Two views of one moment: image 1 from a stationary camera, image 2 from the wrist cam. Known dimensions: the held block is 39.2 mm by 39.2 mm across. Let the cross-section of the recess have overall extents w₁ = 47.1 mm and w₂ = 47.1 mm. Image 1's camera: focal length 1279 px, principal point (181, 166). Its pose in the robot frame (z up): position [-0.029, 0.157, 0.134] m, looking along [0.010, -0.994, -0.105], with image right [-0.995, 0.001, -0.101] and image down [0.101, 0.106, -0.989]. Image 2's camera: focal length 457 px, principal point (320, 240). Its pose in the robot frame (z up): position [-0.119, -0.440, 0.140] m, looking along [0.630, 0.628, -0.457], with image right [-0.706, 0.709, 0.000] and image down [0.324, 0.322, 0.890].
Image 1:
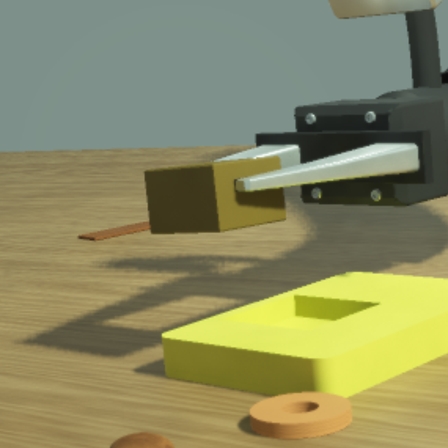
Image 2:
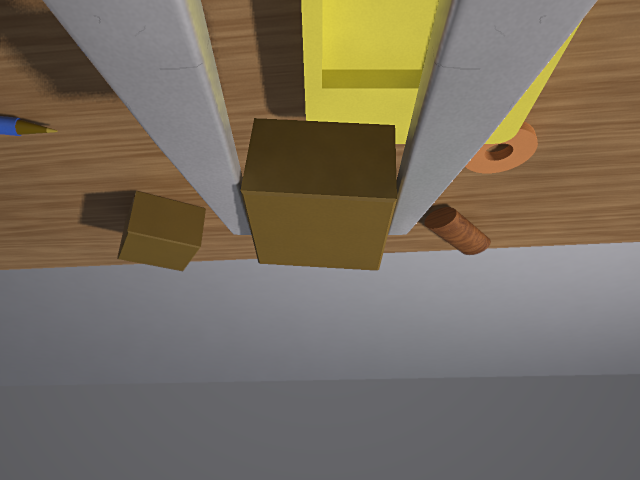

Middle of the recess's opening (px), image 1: (300, 311)
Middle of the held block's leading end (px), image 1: (218, 227)
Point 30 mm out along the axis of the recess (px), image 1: (294, 238)
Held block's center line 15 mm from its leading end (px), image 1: (214, 190)
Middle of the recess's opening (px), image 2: (396, 32)
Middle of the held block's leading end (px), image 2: (323, 165)
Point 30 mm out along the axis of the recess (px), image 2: (405, 104)
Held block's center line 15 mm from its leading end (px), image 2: (320, 204)
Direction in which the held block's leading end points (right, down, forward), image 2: [0.06, -0.86, 0.51]
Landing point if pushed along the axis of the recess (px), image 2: (323, 79)
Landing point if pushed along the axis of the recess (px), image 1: (227, 317)

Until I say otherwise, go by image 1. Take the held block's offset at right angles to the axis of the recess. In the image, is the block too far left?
Yes

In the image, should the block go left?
No

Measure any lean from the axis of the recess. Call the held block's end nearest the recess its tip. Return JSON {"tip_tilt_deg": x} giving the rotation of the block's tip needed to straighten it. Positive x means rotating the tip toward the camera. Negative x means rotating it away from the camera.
{"tip_tilt_deg": -5}

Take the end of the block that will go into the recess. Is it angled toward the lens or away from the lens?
Toward the lens

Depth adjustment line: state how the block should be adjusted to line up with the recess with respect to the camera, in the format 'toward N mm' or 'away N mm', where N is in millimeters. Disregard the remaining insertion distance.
toward 1.5 mm

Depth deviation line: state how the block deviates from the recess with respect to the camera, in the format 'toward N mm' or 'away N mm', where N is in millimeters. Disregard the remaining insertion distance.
away 1.5 mm

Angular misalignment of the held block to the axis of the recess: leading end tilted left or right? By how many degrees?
1° right

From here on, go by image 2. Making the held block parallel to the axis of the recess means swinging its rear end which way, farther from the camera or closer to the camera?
Farther

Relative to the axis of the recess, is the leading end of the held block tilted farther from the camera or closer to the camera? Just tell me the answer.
Farther

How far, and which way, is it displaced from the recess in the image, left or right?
25.2 mm left

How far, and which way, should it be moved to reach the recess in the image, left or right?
25.2 mm right
